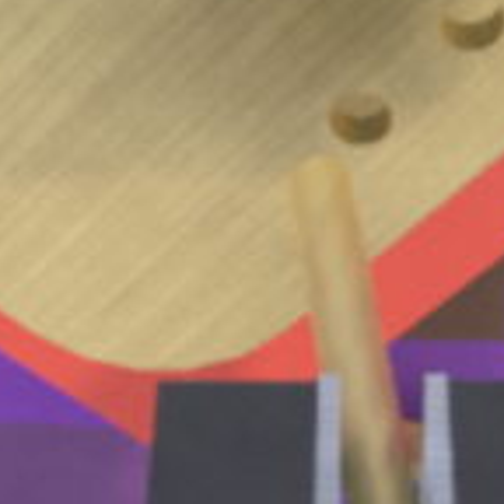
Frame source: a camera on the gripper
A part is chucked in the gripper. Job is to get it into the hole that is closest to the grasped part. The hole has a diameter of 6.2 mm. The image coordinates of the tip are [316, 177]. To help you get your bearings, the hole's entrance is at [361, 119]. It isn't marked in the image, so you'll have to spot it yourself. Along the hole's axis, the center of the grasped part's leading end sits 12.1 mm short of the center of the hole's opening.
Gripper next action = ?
Tilt the part's rear end 10.0 degrees to the left and 16.4 degrees nearer to the camera, pivoting on its tip. Shift the part 4.1 mm to the right and 1.7 mm further from the camera. Then slide it straight in.
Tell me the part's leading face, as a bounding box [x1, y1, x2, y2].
[285, 156, 348, 197]
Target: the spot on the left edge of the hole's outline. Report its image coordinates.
[329, 118]
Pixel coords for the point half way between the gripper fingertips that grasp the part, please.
[380, 458]
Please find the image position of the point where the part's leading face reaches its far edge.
[315, 197]
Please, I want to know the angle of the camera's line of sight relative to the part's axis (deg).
52.4 degrees
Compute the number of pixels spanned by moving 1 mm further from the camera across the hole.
8.7
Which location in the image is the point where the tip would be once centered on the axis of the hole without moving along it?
[361, 193]
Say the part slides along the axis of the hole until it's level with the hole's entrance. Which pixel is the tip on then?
[319, 103]
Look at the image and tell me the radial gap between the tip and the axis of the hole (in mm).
4.4 mm
